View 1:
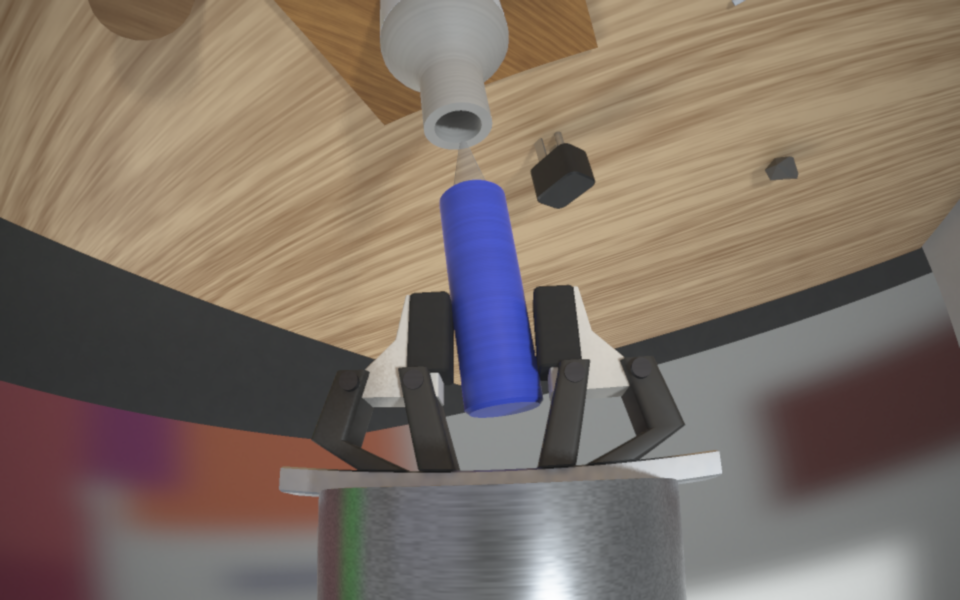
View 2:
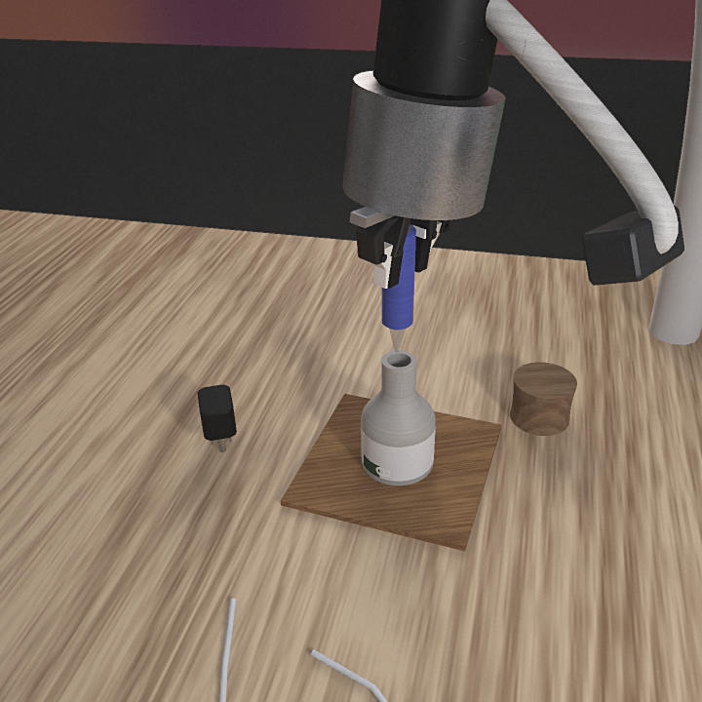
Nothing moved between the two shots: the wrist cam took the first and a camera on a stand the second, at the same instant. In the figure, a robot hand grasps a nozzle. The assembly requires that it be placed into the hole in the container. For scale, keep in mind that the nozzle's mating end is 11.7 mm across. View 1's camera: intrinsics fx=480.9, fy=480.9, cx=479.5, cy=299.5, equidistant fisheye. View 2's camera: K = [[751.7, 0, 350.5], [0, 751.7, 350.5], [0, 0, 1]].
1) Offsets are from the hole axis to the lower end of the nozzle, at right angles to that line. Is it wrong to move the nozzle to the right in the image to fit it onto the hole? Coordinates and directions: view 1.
Yes
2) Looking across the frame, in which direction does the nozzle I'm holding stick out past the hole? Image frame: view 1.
To the right.
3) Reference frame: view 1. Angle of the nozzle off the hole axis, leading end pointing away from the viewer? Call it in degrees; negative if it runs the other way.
0
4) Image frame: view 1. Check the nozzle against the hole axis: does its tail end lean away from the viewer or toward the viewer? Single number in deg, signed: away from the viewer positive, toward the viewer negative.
0
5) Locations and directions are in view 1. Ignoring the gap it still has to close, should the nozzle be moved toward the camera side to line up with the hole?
Yes
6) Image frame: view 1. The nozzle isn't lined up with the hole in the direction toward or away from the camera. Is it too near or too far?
Too far
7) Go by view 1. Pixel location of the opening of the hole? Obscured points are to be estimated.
[458, 127]
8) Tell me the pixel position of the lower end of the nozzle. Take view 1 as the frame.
[463, 143]
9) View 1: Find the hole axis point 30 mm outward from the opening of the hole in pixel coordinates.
[470, 204]
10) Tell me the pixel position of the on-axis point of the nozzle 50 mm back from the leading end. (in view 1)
[486, 290]
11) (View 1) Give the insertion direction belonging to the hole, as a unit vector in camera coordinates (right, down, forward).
[-0.14, -0.91, 0.39]
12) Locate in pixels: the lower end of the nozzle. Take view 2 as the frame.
[396, 351]
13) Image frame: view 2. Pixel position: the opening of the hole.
[399, 360]
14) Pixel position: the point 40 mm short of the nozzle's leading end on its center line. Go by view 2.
[397, 294]
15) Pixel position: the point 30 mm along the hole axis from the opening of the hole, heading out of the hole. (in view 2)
[399, 318]
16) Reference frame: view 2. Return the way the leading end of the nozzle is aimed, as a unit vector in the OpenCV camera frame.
[0.02, 0.83, 0.55]
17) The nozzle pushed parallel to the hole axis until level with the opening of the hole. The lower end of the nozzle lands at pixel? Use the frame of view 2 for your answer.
[396, 360]
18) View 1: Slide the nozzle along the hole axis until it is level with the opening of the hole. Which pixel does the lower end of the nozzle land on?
[460, 129]
